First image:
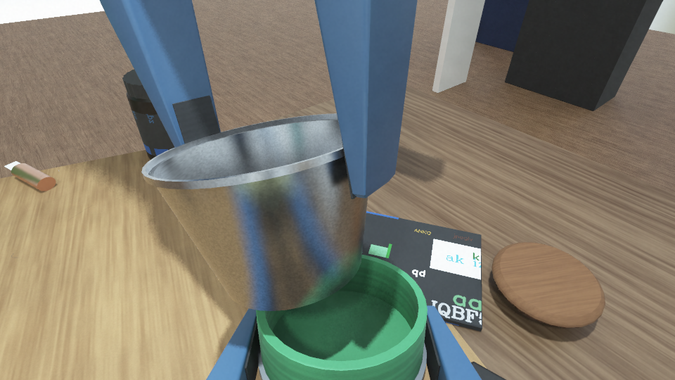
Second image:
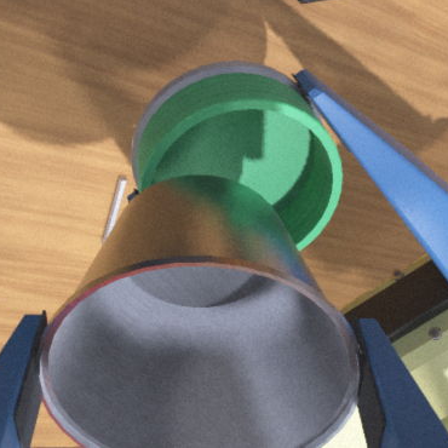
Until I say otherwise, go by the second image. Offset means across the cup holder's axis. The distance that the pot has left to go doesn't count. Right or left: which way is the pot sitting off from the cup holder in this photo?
left
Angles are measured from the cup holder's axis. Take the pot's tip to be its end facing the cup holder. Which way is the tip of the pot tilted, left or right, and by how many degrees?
Right, 8 degrees
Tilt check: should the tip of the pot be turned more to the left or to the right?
left
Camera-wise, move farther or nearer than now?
Nearer
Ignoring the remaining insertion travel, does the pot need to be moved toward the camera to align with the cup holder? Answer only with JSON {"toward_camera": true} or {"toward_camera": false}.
{"toward_camera": true}
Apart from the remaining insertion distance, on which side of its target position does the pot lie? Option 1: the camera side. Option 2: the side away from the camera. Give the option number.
2
